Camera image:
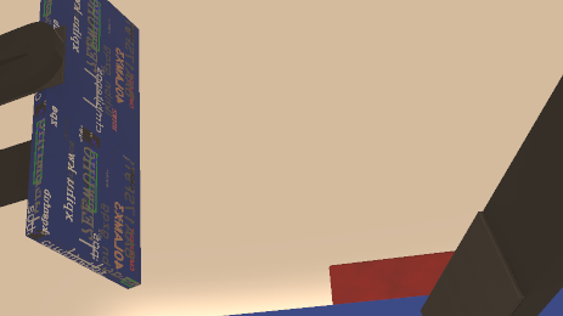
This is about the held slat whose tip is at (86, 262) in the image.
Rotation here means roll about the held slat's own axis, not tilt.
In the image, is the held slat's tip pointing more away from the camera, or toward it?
toward

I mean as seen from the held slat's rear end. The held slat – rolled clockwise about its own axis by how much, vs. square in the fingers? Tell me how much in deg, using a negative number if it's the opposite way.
15
